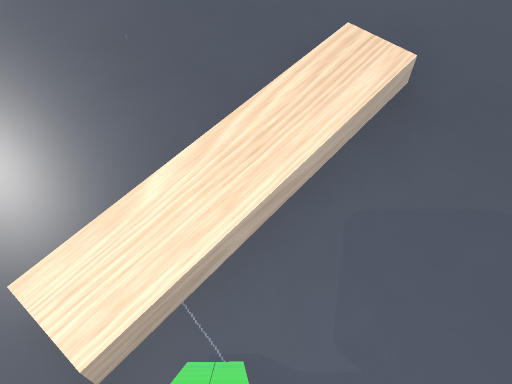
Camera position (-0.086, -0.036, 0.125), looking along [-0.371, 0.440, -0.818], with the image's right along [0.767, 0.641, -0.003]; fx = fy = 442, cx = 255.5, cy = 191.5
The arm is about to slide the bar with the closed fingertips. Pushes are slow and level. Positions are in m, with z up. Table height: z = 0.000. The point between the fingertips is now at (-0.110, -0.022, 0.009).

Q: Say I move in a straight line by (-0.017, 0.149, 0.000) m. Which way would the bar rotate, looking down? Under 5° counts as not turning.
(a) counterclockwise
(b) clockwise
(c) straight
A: c

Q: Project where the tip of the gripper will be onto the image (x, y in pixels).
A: (433, 52)
